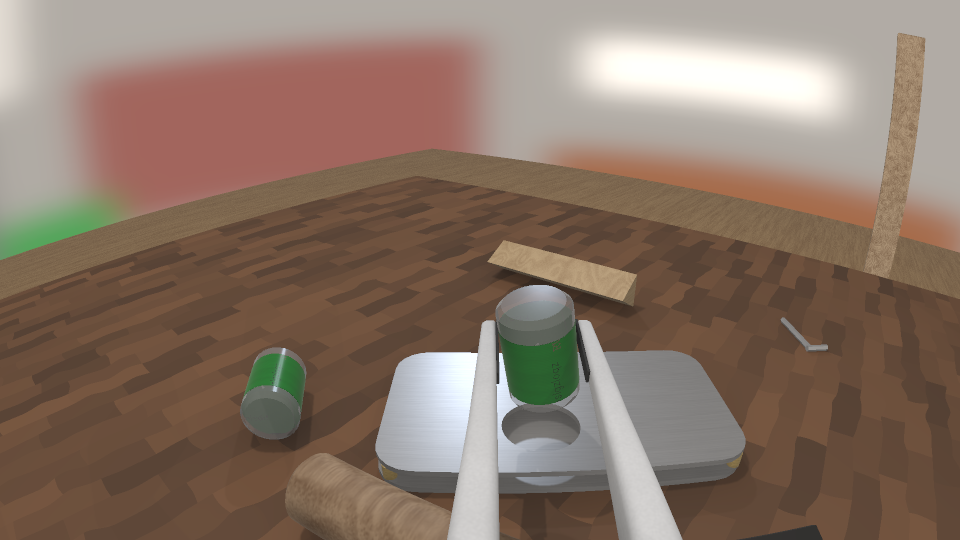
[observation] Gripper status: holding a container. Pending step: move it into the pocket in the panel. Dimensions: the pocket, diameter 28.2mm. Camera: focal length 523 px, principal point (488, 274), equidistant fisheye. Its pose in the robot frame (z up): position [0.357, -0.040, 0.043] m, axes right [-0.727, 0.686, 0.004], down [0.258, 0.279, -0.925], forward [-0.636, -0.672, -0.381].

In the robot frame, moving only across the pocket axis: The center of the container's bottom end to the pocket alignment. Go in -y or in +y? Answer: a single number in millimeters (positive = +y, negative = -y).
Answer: -3.5

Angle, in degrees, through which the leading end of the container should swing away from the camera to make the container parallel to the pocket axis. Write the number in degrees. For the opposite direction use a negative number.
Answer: -8

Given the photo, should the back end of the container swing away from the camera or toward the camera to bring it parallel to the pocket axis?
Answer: away

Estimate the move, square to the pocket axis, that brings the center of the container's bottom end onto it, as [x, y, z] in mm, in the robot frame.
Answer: [-3.6, -3.5, 0.0]

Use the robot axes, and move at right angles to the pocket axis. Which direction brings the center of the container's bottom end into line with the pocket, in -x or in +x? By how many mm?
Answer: -x, 3.6 mm

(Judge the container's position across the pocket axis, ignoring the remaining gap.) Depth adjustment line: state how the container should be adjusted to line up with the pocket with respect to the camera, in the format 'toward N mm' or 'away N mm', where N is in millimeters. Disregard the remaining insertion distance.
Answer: away 5.0 mm

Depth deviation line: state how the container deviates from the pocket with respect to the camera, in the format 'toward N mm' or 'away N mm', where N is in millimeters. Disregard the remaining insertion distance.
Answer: toward 5.0 mm

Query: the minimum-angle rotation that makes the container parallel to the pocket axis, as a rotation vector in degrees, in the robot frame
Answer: [-1, -11, 0]

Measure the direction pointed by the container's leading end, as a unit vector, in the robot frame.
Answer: [-0.19, 0.02, -0.98]

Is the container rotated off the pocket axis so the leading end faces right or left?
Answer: right

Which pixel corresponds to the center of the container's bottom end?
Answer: (544, 392)

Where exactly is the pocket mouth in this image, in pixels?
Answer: (541, 425)

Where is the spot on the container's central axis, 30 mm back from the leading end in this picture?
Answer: (535, 317)

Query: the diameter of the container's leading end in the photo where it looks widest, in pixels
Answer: 58 px

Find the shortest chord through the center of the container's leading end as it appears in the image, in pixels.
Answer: 39 px

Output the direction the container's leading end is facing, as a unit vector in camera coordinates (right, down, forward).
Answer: [0.15, 0.86, 0.48]

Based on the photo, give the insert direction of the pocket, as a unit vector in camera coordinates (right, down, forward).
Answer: [0.00, 0.92, 0.38]

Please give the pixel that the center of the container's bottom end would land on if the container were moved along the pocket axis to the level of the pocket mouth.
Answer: (541, 434)

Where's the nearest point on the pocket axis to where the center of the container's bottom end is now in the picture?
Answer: (544, 383)

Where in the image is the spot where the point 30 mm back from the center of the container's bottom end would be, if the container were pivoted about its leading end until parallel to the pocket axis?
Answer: (550, 310)
